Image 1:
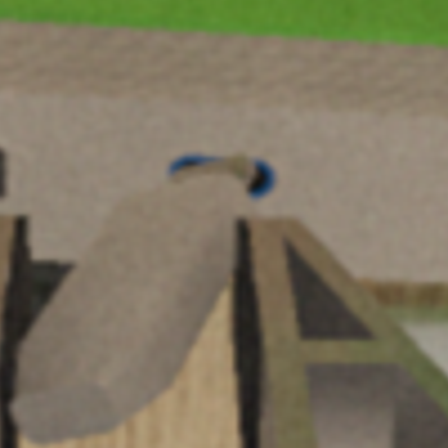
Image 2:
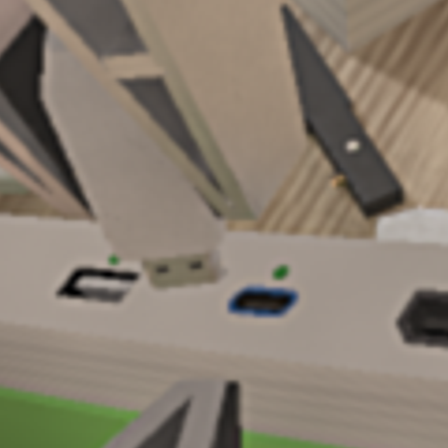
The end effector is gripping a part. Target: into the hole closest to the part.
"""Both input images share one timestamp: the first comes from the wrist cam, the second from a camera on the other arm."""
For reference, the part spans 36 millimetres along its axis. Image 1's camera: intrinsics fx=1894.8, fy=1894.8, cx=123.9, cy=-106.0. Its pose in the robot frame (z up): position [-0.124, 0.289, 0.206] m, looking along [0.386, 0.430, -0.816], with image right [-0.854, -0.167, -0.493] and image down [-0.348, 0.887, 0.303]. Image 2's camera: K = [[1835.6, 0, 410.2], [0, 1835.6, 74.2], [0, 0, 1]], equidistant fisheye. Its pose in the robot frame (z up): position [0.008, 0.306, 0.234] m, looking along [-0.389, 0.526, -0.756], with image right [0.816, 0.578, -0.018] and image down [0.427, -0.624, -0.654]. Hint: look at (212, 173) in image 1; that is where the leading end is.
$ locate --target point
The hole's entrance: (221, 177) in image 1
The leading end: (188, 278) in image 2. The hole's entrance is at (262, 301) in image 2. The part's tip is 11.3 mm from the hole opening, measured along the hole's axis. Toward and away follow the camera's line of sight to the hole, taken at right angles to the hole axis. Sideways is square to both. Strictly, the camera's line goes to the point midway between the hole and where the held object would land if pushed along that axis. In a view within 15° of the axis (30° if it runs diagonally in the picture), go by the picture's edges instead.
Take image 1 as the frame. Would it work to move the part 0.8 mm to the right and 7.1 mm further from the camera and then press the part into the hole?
Not yet. Swing the part's back end 19 degrees to the right and 3 degrees further from the camera, pivoting on its leading end. Roll it 29 degrees clockwise, as seen from its back end. Then make that move, and guide it straight in.

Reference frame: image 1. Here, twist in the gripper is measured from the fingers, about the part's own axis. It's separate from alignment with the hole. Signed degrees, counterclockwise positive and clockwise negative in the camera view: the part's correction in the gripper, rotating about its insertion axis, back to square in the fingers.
-26°
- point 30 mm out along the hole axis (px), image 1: (236, 374)
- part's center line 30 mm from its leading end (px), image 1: (93, 368)
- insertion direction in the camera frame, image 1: [0.01, -0.38, 0.93]
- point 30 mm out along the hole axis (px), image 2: (120, 102)
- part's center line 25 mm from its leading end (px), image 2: (120, 113)
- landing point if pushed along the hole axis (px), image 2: (241, 349)
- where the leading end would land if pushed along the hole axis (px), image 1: (208, 110)
